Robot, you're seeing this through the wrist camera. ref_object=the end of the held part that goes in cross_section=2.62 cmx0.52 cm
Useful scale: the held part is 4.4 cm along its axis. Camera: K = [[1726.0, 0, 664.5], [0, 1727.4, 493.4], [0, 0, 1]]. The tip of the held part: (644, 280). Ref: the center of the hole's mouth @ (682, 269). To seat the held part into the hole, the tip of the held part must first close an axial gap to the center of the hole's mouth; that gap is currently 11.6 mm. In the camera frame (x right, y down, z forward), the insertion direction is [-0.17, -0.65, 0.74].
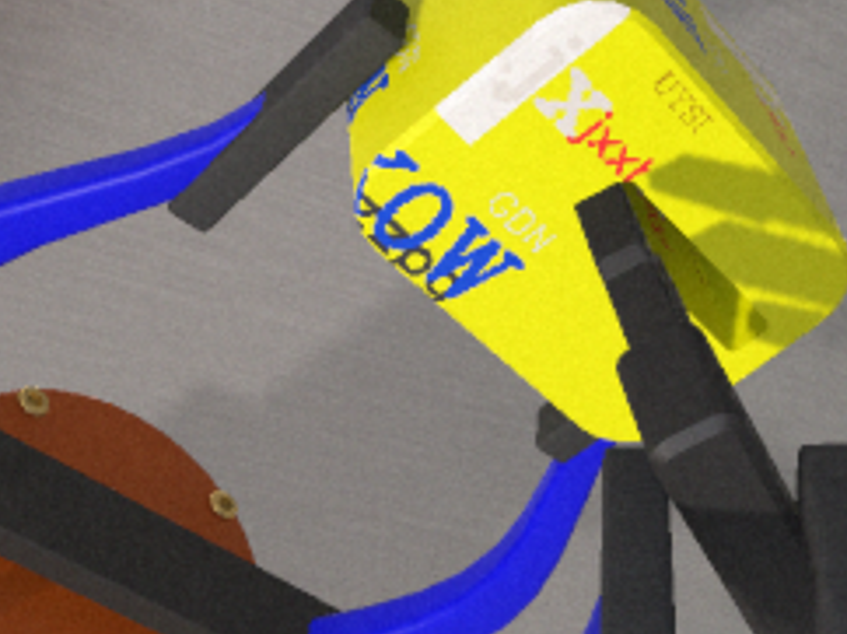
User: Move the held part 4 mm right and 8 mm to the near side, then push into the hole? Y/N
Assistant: No. That move goes the wrong way. Swing the held part's tail end 4° left, pivoting on its leading end. Turn it 14° counterclockwise, as seen from its tail end. Move the held part 4 mm right and 8 mm to the far side. Then push it straight in.
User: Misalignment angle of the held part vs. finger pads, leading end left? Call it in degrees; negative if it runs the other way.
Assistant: 12
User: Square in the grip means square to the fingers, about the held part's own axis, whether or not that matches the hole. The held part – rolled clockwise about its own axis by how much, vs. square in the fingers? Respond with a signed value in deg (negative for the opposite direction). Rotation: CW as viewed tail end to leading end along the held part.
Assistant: -24
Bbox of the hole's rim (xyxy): [585, 176, 772, 354]
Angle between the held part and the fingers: 16°
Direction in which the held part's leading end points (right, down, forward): [-0.23, -0.62, 0.75]
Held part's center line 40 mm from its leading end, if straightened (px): (722, 546)
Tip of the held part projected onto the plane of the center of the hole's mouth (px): (626, 220)
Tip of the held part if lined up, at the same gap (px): (702, 331)
